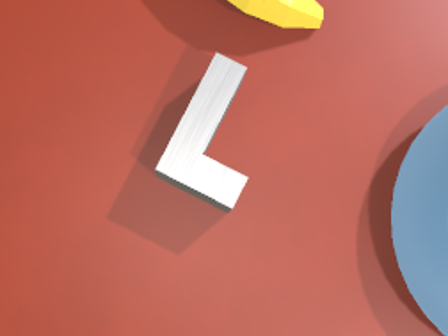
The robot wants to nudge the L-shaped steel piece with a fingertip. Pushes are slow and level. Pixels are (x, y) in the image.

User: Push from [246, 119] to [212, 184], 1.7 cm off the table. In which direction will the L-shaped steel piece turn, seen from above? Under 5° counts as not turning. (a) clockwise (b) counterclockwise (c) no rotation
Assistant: a
